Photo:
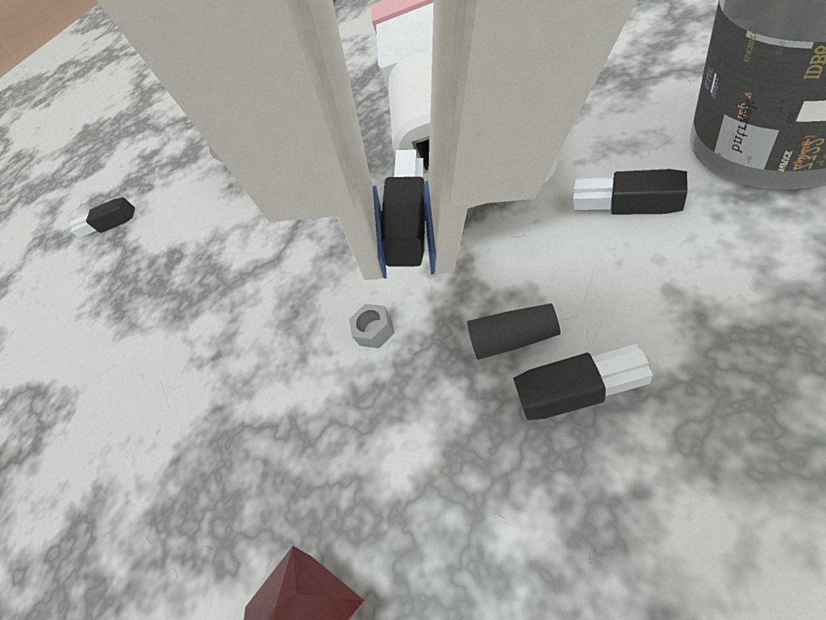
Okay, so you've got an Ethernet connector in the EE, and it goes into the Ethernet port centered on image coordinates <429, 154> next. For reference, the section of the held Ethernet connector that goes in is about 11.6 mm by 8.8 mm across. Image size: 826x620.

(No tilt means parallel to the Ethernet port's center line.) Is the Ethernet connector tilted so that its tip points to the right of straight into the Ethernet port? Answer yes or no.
yes
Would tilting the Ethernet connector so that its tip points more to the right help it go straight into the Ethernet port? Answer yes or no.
no
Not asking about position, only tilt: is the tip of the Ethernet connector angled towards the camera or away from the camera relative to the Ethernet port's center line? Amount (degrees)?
away, 0.7 degrees
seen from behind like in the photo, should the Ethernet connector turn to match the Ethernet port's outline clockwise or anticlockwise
anticlockwise
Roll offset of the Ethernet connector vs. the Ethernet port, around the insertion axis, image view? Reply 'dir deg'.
cw 15.2
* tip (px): [407, 164]
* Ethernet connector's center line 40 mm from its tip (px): [402, 250]
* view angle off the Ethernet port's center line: 36.2 degrees
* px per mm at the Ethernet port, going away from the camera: 2.4
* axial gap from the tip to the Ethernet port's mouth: 4.3 mm
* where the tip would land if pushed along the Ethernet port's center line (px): [406, 156]
